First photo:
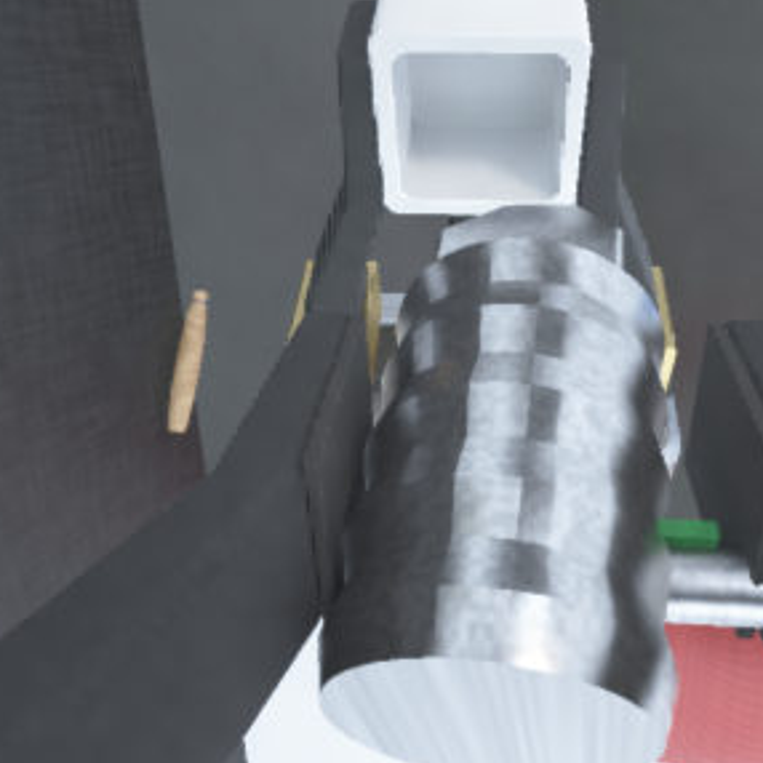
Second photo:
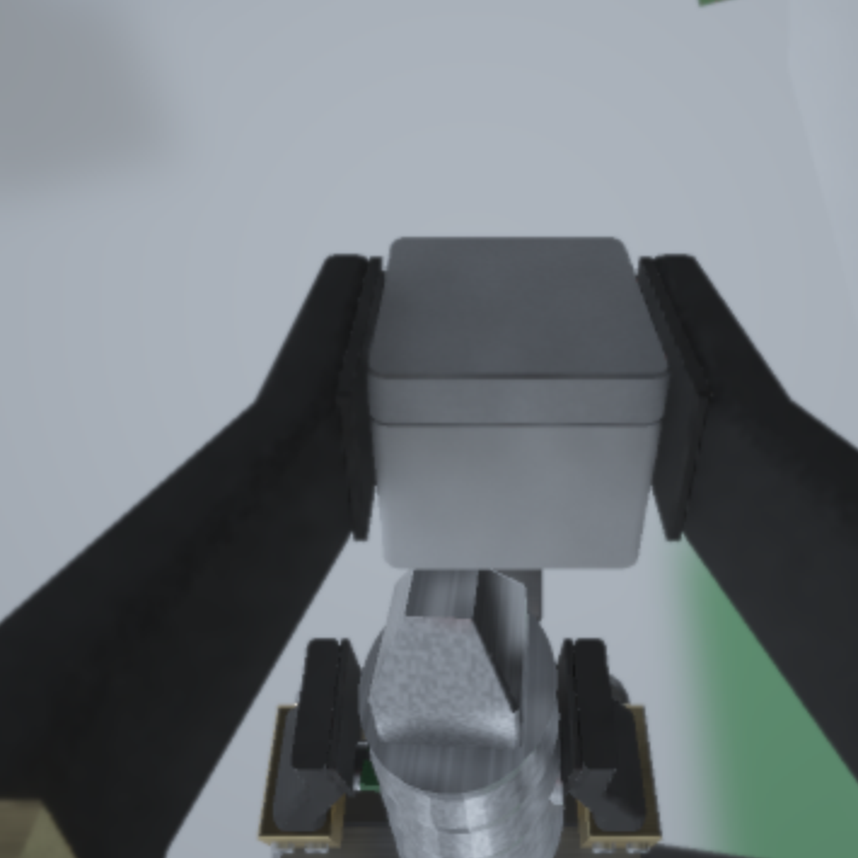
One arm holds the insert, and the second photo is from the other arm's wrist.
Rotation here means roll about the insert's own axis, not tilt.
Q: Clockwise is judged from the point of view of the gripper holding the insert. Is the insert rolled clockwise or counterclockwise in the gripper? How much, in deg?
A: counterclockwise, 6°
